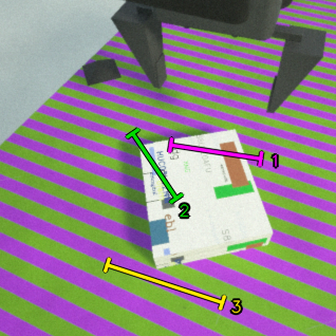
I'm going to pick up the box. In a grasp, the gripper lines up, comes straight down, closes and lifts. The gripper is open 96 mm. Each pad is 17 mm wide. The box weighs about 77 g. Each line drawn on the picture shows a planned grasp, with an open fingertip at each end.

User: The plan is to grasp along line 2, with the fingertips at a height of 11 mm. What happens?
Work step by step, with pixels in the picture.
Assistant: Open fingertips: (132, 133) and (176, 198)
Way in: a finger hits the box at (183, 186).
Answer: A finger hits the box on the way in.
